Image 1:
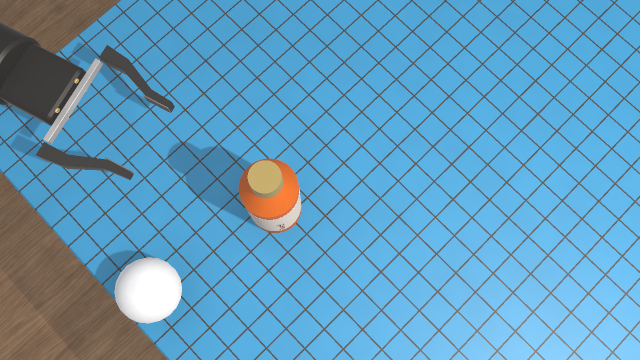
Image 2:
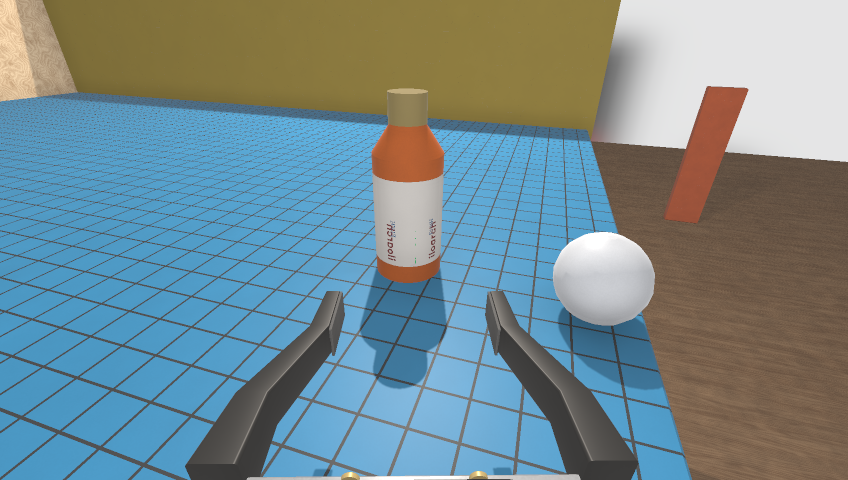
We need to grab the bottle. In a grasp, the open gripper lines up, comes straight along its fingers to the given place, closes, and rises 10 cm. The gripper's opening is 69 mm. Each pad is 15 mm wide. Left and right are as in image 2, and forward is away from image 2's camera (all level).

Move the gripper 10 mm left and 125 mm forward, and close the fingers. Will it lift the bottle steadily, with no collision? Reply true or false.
true

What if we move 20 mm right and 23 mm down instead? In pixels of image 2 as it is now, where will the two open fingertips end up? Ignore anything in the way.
(386, 339) and (521, 339)

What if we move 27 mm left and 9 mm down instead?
(291, 317) and (430, 317)

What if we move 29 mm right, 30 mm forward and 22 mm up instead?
(405, 235) and (535, 235)
